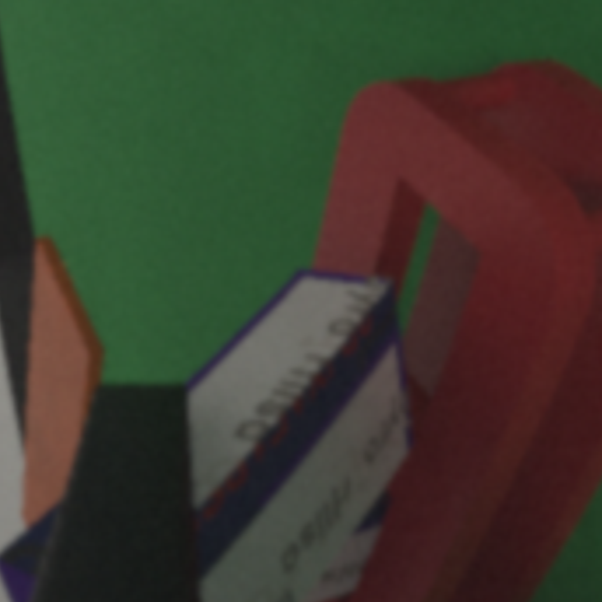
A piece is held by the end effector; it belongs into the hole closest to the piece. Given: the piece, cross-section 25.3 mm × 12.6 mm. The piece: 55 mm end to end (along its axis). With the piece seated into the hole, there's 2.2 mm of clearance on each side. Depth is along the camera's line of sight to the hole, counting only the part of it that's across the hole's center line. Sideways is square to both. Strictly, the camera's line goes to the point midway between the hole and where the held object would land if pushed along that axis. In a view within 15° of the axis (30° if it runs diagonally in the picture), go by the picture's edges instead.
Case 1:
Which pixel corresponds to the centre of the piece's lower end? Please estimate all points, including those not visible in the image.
[360, 357]
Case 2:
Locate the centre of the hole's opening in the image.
[410, 309]
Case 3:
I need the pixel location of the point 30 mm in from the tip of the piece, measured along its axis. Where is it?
[230, 512]
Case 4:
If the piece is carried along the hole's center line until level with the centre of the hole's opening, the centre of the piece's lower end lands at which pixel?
[396, 346]
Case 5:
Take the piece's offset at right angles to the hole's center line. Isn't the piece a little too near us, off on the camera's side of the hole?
No
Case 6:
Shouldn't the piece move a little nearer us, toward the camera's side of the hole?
Yes
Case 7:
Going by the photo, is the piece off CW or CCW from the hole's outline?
It's off 19.7° CCW.
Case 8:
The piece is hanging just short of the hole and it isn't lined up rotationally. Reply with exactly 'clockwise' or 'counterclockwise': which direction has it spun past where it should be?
counterclockwise
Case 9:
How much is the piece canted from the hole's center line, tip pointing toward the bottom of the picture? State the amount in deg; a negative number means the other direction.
-24.9
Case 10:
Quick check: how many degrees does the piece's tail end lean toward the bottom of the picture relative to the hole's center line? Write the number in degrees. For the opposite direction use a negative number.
+24.9
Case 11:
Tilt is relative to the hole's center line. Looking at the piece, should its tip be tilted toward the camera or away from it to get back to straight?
toward
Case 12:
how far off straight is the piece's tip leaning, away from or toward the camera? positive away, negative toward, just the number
+21.1°
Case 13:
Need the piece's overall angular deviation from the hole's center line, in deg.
32.2 degrees
